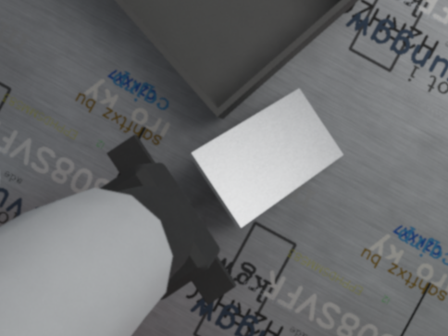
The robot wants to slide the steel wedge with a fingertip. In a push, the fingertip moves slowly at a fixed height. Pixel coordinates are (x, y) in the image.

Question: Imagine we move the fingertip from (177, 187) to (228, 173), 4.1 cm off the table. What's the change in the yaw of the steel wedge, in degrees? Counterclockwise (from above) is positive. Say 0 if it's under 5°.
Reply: 0
